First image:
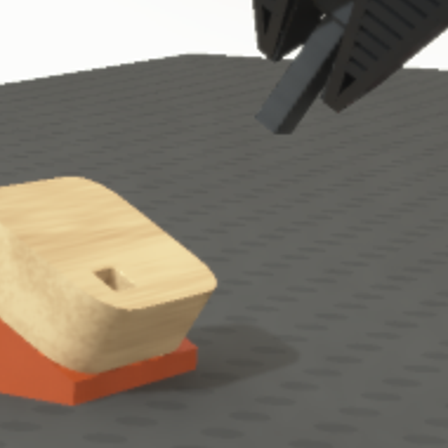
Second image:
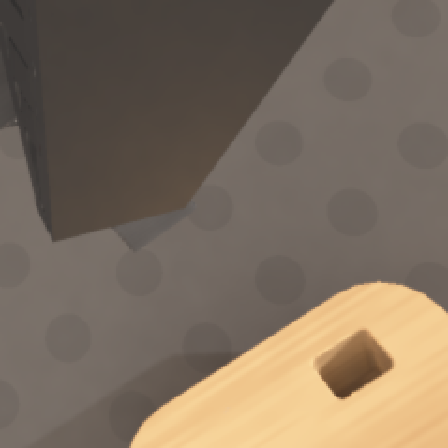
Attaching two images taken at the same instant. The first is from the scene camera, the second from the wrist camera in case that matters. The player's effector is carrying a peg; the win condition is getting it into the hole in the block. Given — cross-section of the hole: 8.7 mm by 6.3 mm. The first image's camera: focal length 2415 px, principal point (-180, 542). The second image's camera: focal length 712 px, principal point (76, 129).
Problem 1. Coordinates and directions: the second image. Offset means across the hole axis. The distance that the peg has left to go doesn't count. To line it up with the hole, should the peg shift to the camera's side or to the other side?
the camera's side
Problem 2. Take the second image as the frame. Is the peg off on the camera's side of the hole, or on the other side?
the other side
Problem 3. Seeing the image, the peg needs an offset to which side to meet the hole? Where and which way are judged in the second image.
The right
